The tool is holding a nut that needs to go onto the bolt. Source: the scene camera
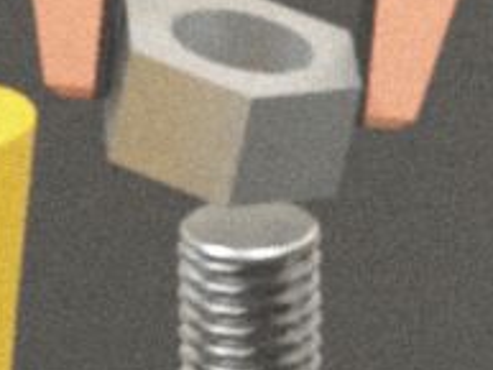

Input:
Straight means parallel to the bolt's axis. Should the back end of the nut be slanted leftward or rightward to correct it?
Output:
It should be slanted leftward.
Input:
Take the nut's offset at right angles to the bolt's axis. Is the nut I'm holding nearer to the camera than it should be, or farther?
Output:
It's farther than it should be.
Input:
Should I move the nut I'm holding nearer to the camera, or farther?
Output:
I should move it nearer.
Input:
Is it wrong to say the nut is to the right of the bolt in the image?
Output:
Yes
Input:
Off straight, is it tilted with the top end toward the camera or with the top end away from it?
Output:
Top toward
